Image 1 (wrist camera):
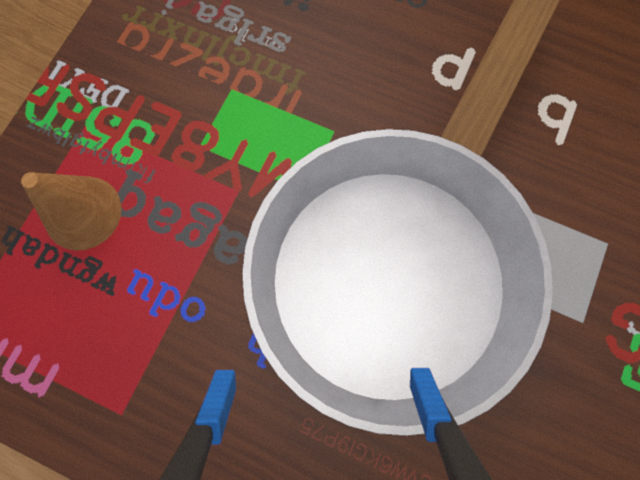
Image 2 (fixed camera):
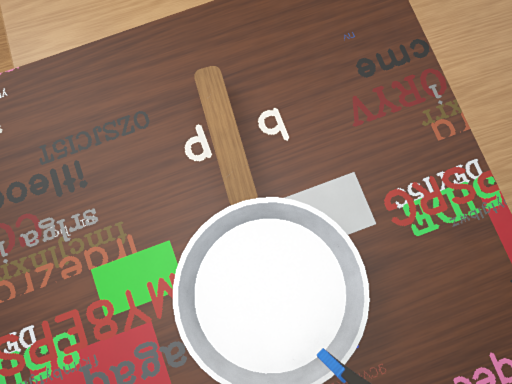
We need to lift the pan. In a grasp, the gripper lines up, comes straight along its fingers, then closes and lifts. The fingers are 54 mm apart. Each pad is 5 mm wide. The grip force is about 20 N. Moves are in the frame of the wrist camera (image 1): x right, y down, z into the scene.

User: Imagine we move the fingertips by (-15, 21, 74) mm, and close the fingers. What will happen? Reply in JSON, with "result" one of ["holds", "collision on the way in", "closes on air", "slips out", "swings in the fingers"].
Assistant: {"result": "swings in the fingers"}

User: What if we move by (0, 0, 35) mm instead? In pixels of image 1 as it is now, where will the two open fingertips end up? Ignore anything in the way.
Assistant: (251, 353) and (392, 351)

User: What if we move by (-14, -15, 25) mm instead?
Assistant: (208, 318) and (356, 316)

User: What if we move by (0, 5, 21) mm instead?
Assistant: (246, 374) and (398, 372)

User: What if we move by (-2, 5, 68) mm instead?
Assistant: (258, 346) and (376, 345)

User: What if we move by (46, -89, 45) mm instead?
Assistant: (368, 128) and (500, 126)

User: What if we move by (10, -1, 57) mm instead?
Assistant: (282, 338) and (407, 336)
